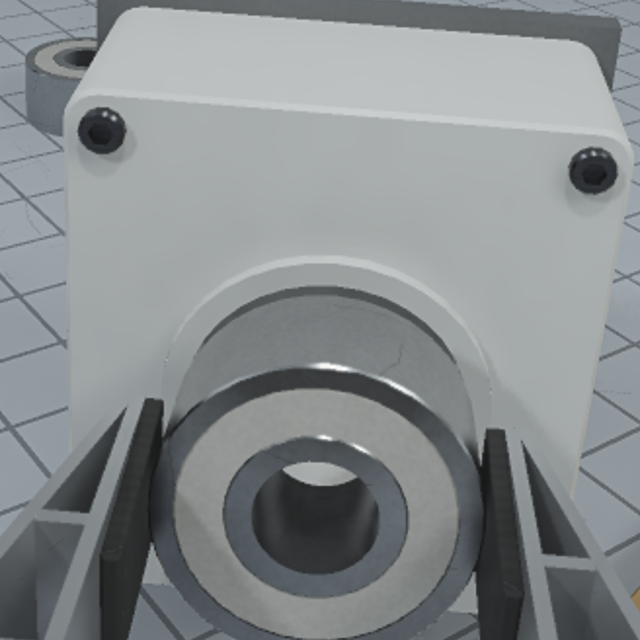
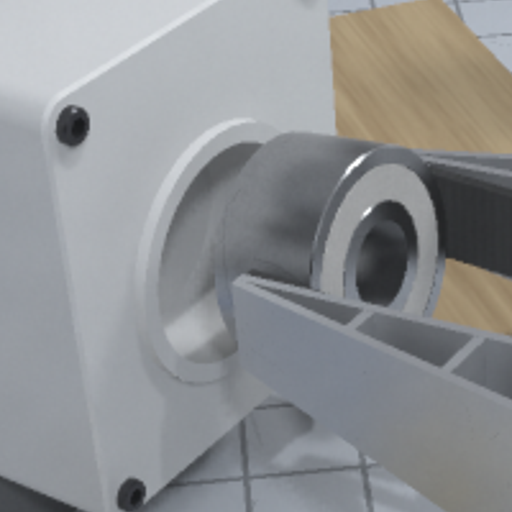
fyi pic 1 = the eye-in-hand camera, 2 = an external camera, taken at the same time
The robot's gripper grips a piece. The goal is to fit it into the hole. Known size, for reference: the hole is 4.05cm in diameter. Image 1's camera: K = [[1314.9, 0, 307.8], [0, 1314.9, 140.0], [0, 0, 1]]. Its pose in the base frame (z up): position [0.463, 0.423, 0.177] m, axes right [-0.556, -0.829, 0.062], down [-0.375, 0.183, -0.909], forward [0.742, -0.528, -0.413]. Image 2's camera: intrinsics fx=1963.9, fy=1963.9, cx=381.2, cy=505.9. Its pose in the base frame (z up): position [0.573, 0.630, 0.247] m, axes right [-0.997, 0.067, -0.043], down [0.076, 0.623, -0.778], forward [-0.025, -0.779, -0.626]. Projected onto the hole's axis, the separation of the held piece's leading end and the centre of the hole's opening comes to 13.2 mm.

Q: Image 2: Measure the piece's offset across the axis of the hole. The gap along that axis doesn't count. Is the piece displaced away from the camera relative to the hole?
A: No

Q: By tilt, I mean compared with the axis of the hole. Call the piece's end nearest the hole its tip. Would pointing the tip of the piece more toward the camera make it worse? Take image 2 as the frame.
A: No

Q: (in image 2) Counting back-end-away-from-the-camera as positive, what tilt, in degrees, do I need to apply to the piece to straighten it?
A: 4.9 degrees

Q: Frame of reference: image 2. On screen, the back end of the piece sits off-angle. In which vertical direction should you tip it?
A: Down

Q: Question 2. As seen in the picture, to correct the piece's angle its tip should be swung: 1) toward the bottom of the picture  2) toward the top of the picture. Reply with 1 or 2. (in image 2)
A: 2
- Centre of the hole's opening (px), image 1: (325, 408)
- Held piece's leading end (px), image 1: (323, 435)
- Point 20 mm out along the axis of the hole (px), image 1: (317, 500)
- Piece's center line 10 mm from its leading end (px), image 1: (319, 475)
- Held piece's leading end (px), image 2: (288, 248)
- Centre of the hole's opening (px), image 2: (230, 254)
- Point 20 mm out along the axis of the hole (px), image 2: (322, 284)
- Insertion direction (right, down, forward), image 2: [-0.83, -0.32, 0.45]
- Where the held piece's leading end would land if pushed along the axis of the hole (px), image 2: (227, 228)
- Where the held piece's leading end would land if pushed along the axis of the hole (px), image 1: (327, 377)
